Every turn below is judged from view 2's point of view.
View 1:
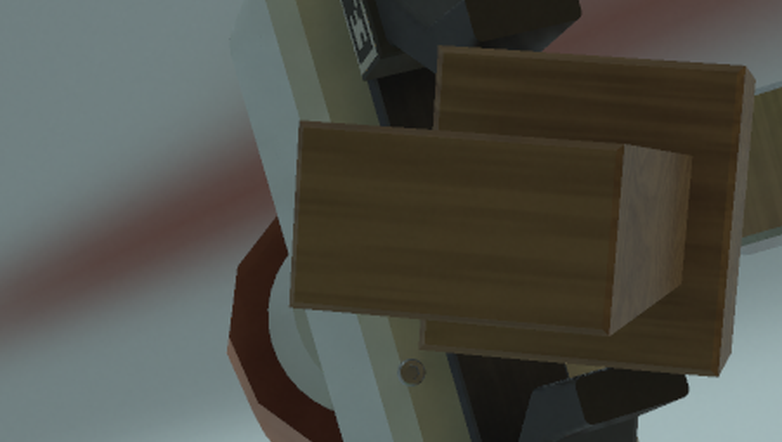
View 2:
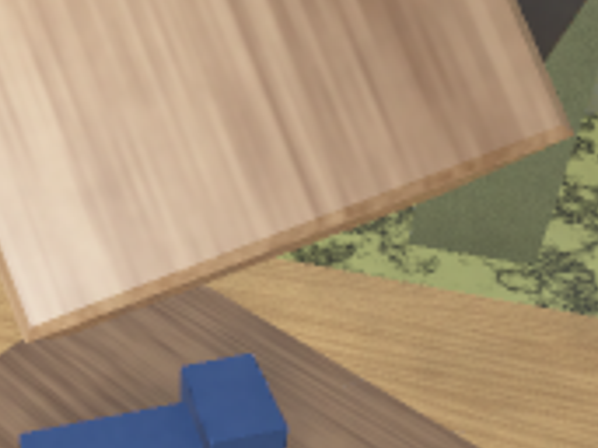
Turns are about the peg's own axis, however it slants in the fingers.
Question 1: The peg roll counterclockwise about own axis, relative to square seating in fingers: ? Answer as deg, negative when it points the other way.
+21.1
